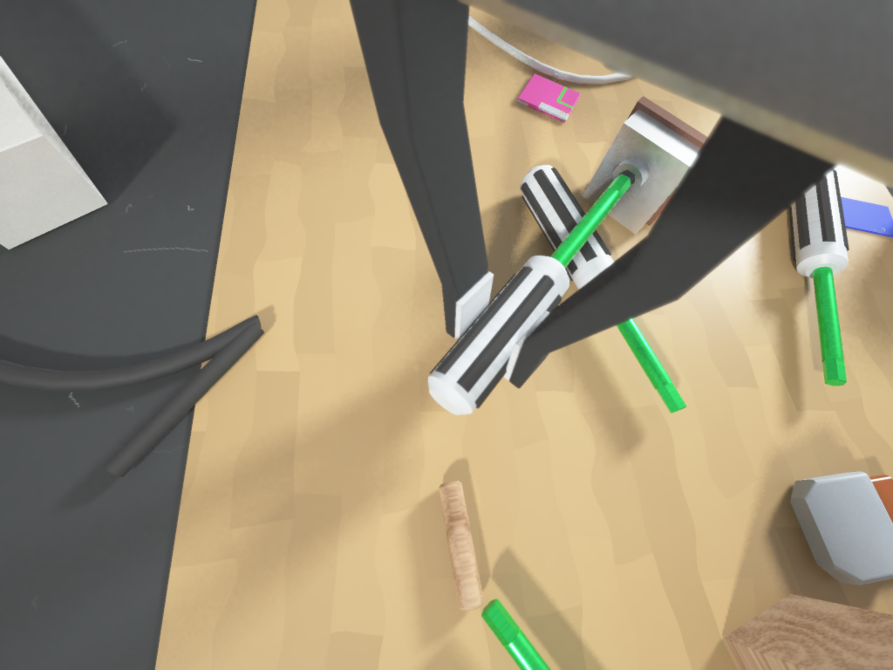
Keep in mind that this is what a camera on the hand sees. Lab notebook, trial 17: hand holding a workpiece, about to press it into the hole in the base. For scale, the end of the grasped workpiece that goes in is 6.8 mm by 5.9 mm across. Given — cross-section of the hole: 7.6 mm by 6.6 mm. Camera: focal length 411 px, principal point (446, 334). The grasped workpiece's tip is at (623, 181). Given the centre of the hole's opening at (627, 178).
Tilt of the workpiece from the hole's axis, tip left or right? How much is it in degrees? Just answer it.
Left, 4 degrees
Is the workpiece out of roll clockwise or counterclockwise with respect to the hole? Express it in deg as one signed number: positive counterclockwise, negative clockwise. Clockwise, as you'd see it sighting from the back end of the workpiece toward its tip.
+8
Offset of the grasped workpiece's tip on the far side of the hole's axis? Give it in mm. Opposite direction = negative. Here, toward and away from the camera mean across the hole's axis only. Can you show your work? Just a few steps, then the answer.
Tip at (623, 181), hole at (627, 178)
Gap along the axis ≈ 4.3 mm
Pushed straight in, it lands at (628, 175)
Its miss has a component of 3.0 px towards the camera
Scale that way ≈ 2.16 px/mm
Offset = 3.0 / 2.16 = 1.4 mm
Answer: -1.4
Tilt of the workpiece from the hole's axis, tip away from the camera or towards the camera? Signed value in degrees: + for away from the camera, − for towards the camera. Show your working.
If it were straight, the workpiece would be seen about 39° from end-on
It's seen about 40° from end-on
Its back end leans 40 - 39 = 1° away from the camera, so its tip points towards the camera
Answer: -1
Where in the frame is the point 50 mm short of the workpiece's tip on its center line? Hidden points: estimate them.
(560, 258)
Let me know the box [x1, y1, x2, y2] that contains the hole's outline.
[619, 170, 634, 185]
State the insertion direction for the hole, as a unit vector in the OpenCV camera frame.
[0.67, -0.65, 0.36]
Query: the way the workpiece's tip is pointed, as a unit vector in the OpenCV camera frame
[0.62, -0.71, 0.35]
